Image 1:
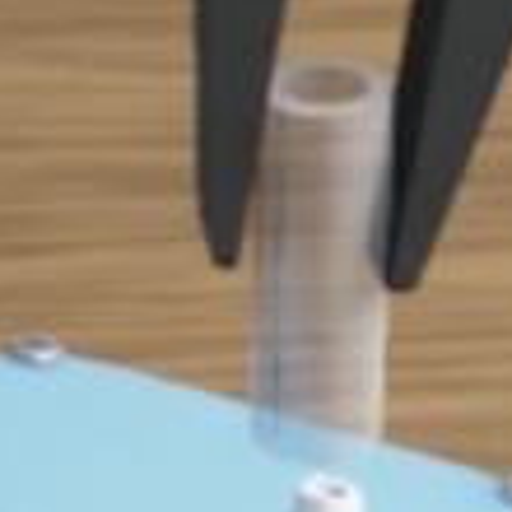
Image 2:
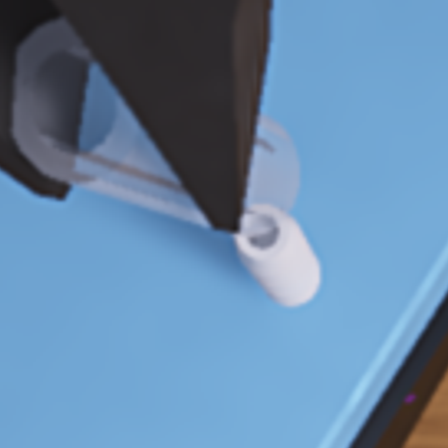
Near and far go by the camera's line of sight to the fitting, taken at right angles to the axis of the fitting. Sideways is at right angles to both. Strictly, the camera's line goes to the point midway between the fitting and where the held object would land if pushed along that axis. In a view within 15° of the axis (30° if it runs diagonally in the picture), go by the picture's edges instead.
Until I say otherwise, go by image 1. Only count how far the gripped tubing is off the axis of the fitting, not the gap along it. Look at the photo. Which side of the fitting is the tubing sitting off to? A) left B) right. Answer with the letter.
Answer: A
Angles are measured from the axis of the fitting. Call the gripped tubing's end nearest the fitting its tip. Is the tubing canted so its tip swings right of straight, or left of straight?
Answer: Right
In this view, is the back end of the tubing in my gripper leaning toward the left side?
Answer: Yes
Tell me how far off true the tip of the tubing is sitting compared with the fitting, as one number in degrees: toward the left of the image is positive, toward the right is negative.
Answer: -8°
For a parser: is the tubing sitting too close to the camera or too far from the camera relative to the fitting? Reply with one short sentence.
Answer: It is too far from the camera.
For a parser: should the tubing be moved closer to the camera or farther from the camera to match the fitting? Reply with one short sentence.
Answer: It should be moved closer to the camera.
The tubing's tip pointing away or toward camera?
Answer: away
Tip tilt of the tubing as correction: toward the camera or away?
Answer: As correction, the tip should be tilted 12° toward the camera.
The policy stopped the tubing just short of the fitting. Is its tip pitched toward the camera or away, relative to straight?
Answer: Its tip is pitched away from the camera.
